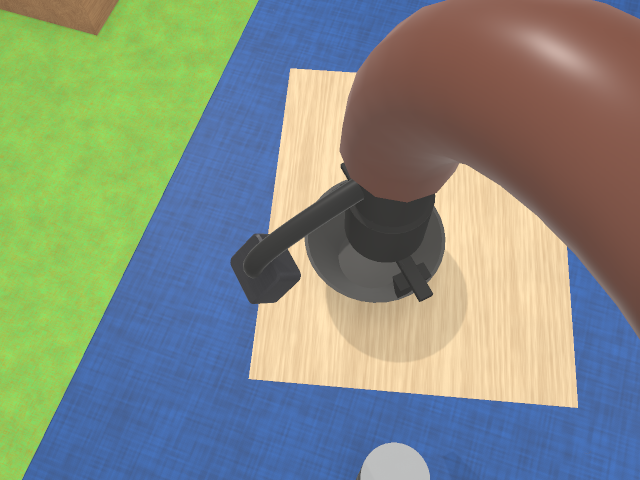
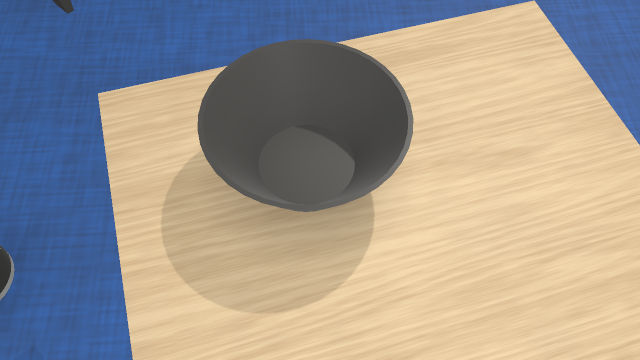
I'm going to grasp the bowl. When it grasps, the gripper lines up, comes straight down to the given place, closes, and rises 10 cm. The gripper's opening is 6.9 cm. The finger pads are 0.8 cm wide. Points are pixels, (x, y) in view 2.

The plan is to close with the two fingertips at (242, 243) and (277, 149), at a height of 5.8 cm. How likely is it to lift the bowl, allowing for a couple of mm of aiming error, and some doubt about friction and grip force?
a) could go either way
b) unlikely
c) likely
b
